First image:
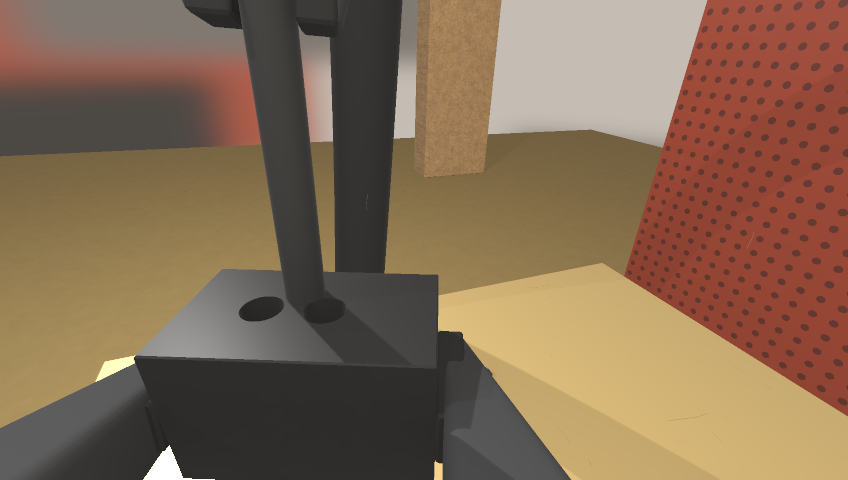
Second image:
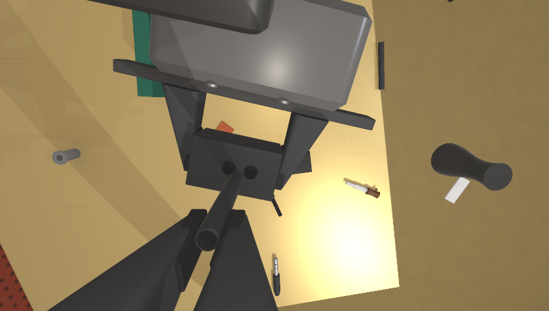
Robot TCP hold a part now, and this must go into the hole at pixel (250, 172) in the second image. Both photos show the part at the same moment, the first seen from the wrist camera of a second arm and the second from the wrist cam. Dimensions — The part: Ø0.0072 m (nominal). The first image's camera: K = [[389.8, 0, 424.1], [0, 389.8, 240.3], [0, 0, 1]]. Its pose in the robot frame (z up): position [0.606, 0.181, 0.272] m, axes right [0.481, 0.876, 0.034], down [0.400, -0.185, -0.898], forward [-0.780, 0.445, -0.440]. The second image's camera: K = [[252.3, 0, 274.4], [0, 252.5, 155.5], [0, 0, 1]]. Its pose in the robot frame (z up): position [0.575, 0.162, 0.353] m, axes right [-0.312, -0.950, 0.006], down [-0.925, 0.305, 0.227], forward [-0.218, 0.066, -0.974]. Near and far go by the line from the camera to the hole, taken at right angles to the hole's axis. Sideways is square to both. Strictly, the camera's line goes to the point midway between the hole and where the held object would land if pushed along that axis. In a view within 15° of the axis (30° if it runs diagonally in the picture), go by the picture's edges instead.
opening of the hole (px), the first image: (261, 308)
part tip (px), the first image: (305, 292)
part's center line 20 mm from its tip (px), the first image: (292, 192)
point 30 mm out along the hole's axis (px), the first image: (225, 136)
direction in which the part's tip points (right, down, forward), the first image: [-0.03, 0.89, 0.46]
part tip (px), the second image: (236, 178)
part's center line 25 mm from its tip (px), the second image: (227, 196)
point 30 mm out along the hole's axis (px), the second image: (245, 194)
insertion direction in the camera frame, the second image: [-0.03, -0.23, 0.97]
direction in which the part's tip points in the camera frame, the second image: [-0.01, -0.20, 0.98]
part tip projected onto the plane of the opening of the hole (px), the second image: (236, 178)
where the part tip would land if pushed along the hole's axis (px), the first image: (306, 294)

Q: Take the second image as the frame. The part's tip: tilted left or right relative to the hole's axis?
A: right

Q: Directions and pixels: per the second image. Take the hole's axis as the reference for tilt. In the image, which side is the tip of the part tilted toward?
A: Right

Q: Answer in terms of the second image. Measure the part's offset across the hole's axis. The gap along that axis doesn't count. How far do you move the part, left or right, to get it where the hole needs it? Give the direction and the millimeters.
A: 6.0 mm right

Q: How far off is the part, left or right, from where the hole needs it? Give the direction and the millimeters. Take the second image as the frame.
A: 6.0 mm left

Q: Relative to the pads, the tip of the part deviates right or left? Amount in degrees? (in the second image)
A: 3° left

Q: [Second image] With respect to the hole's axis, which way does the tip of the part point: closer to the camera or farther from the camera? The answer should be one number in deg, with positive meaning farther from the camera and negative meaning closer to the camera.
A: 1

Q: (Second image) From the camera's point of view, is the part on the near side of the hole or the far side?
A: The far side.

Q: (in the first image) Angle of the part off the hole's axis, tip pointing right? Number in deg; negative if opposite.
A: -1
